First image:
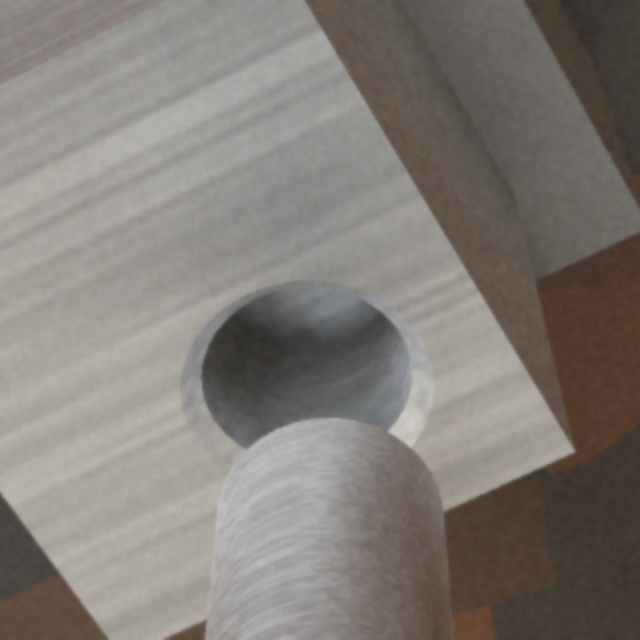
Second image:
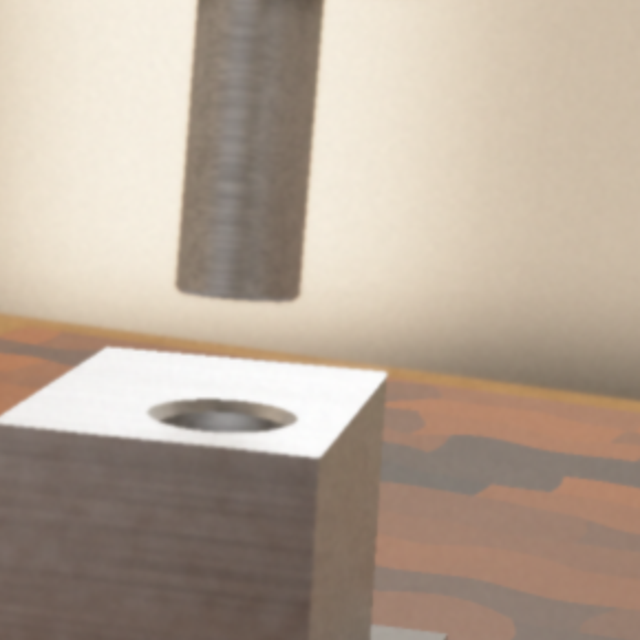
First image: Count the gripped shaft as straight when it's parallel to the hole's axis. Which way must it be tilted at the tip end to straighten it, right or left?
left
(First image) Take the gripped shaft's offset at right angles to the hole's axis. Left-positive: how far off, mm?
-1 mm
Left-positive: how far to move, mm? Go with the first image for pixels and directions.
1 mm
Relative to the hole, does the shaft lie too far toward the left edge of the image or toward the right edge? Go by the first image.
It lies too far toward the right edge.
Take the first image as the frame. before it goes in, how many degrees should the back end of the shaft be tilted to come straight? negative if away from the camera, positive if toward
-5.9°
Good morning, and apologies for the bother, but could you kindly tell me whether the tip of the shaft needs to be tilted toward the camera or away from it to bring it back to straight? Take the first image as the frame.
Toward
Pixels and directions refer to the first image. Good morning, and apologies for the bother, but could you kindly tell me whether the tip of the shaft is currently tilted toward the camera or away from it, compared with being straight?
Away
